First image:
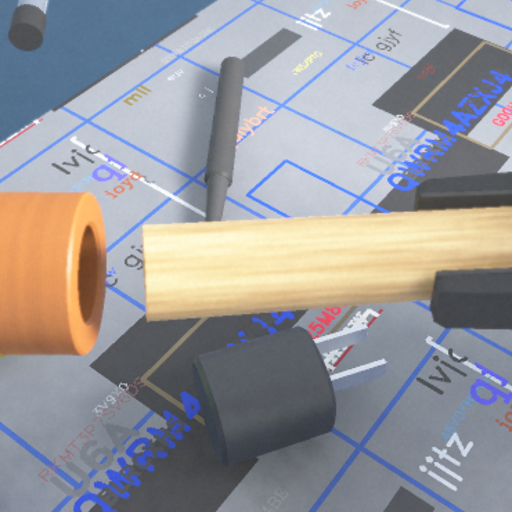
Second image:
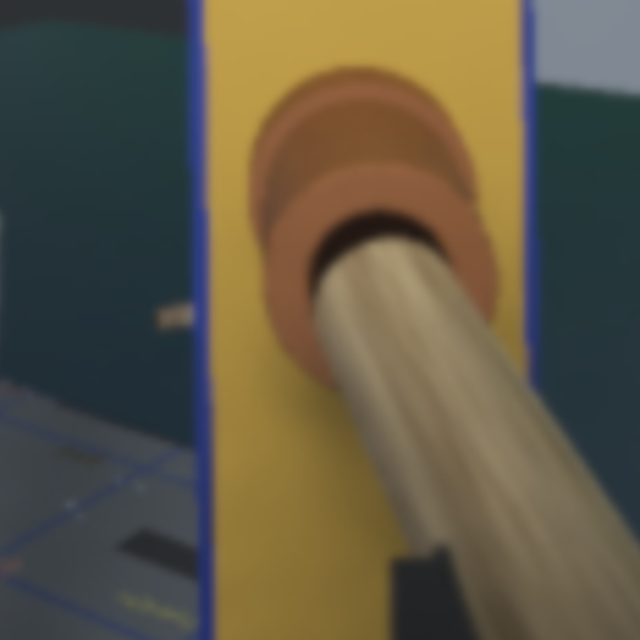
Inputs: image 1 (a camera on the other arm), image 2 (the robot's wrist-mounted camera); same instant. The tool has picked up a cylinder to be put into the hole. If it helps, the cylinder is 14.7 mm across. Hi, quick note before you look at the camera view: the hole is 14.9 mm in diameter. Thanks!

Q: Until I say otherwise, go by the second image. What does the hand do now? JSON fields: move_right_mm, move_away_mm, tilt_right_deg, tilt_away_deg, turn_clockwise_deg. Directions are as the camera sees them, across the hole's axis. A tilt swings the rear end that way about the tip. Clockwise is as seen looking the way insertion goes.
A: {"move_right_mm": -0.1, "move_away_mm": 0.1, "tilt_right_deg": -9, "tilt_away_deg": -7, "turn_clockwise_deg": 0}
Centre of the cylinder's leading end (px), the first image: (144, 273)
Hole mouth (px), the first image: (90, 273)
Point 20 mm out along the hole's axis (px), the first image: (222, 274)
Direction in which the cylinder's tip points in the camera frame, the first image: [-0.97, 0.05, -0.23]
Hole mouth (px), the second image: (380, 283)
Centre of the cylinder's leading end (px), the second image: (386, 311)
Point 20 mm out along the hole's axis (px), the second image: (396, 359)
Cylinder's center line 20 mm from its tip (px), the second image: (445, 415)
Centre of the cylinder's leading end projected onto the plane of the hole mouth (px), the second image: (381, 282)
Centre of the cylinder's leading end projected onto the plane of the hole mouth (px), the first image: (90, 272)

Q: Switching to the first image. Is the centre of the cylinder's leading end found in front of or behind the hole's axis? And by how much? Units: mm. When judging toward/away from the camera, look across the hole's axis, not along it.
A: 0.0 mm
